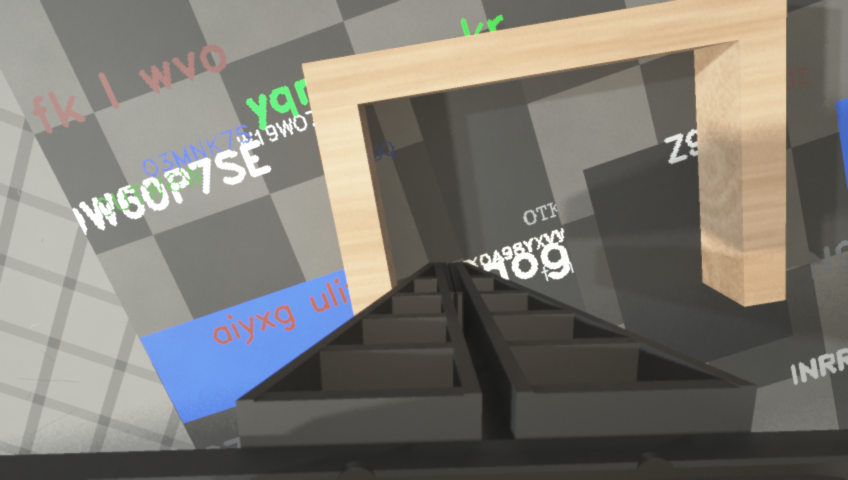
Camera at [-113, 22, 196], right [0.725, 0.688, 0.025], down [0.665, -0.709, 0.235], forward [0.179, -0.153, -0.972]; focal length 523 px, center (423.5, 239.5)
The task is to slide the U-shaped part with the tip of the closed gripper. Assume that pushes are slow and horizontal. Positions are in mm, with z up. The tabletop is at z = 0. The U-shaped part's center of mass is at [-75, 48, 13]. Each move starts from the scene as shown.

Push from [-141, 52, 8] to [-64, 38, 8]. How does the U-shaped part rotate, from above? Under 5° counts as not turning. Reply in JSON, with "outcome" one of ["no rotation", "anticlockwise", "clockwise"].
{"outcome": "anticlockwise"}

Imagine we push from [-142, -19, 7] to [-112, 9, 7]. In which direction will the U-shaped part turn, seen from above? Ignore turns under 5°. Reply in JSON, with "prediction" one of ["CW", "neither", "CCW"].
{"prediction": "neither"}

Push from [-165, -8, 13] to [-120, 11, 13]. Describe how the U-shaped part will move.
It slides along with almost no turn.

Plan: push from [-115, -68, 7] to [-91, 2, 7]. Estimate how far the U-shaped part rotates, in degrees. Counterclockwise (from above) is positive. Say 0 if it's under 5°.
0
